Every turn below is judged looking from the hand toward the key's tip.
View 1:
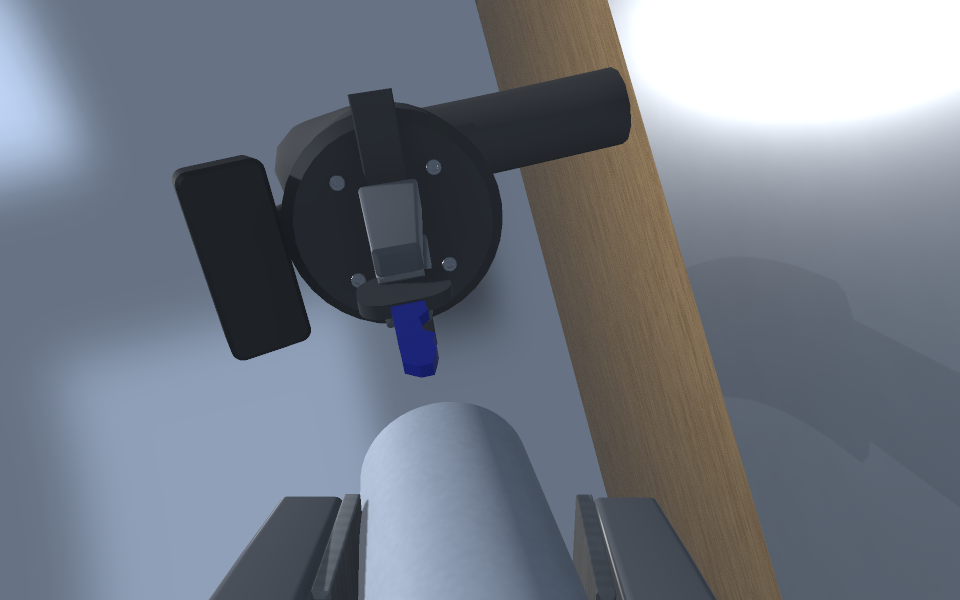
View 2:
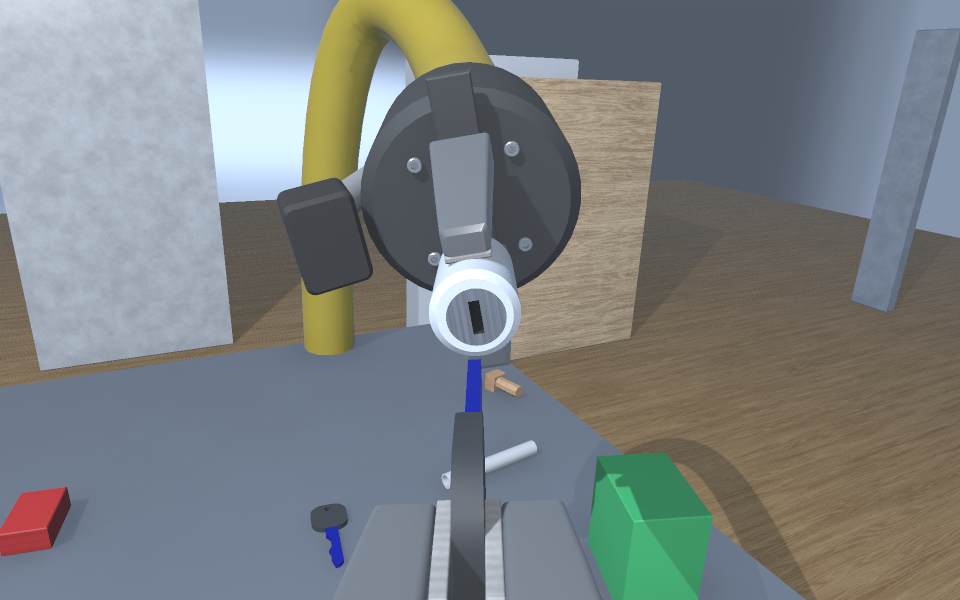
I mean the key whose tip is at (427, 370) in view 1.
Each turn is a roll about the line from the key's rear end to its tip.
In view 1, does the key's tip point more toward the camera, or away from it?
toward
